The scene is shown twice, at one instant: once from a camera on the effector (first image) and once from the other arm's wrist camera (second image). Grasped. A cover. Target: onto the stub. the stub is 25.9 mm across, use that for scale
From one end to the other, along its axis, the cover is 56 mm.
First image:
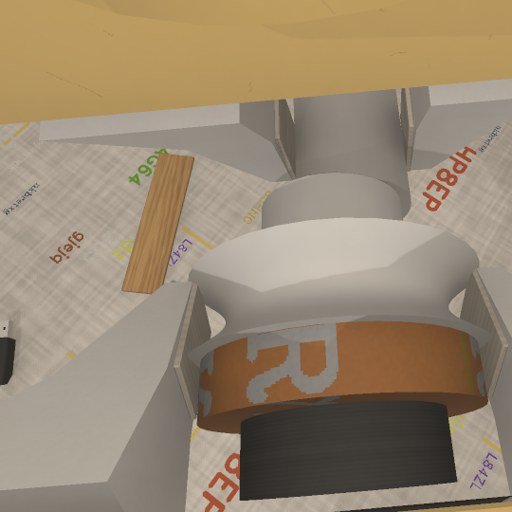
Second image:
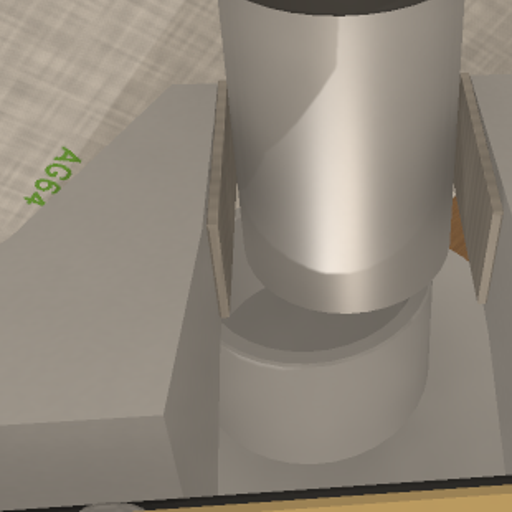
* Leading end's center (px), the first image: (331, 210)
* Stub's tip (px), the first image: (354, 209)
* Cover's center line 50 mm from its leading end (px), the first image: (347, 453)
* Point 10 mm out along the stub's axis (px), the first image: (357, 249)
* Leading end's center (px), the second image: (310, 265)
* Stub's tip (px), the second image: (347, 234)
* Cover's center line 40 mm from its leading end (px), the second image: (321, 461)
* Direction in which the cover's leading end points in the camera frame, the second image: [0.00, -0.85, -0.53]
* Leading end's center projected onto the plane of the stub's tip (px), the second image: (309, 256)
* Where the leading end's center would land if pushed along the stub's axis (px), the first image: (331, 204)
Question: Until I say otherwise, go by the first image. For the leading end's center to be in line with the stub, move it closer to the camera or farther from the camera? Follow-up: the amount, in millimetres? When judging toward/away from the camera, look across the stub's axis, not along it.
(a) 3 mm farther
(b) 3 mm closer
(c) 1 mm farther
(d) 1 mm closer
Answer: a
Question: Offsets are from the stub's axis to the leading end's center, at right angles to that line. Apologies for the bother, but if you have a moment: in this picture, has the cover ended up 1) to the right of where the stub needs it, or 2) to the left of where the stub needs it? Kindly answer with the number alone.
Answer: 2
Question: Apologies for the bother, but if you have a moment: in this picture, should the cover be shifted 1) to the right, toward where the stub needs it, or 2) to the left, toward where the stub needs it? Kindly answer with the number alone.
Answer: 1
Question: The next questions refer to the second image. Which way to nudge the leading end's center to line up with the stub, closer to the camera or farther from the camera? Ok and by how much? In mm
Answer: Farther, 3 mm
